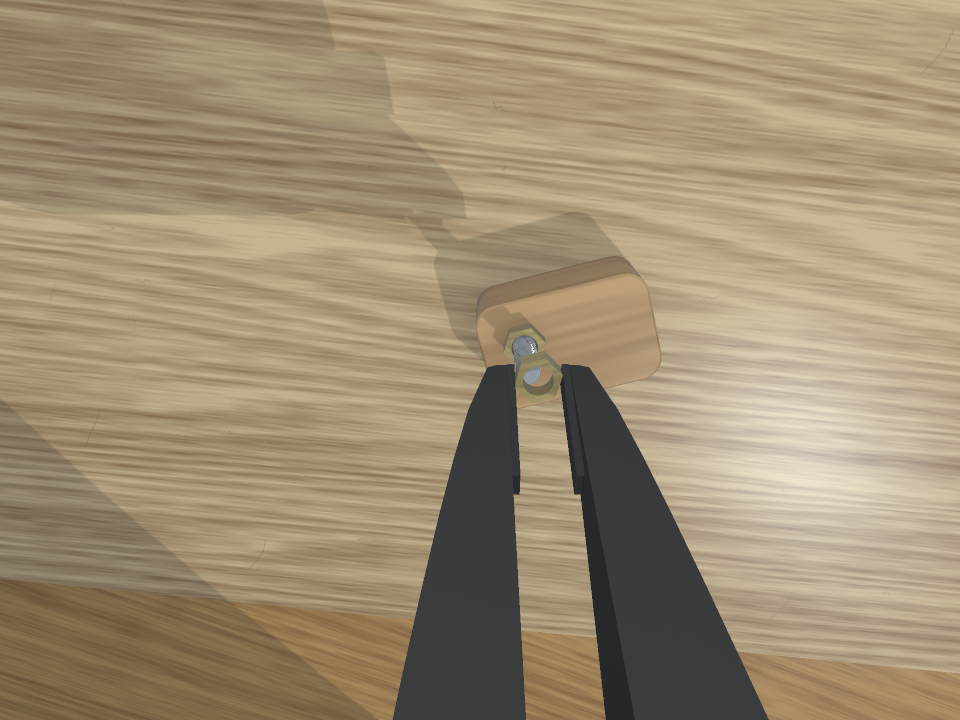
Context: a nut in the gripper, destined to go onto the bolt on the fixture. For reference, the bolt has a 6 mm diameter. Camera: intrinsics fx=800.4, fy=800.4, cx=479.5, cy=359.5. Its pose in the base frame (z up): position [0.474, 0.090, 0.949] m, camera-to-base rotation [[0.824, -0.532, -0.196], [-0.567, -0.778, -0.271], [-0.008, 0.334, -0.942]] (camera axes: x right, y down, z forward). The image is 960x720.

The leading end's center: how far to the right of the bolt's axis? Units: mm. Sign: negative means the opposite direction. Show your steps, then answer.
Leading end at (537,372), bolt at (528,373)
Gap along the axis ≈ 5.1 mm
Pushed straight on, it lands at (535,364)
Its miss has a component of 8.7 px to the right
Scale that way ≈ 4.31 px/mm
Offset = 8.7 / 4.31 = 2.0 mm
Answer: 2.0

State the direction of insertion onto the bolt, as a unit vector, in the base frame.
[0.00, 0.00, -1.00]

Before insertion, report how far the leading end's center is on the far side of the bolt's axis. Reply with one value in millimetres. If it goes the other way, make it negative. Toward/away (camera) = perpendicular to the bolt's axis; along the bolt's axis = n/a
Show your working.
Leading end at (537,372), bolt at (528,373)
Gap along the axis ≈ 5.1 mm
Pushed straight on, it lands at (535,364)
Its miss has a component of 7.1 px nearer to the camera
Scale that way ≈ 4.03 px/mm
Offset = 7.1 / 4.03 = 1.8 mm
Answer: -1.8

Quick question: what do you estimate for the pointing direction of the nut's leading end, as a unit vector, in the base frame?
[0.01, 0.02, -1.00]

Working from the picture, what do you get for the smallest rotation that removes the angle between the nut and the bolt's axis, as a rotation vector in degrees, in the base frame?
[-1, 1, 0]

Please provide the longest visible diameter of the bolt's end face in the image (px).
25

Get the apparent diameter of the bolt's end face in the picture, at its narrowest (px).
23

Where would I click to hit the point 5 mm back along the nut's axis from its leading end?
(538,380)

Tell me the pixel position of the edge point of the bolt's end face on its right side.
(540,371)

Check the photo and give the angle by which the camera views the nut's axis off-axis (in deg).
22
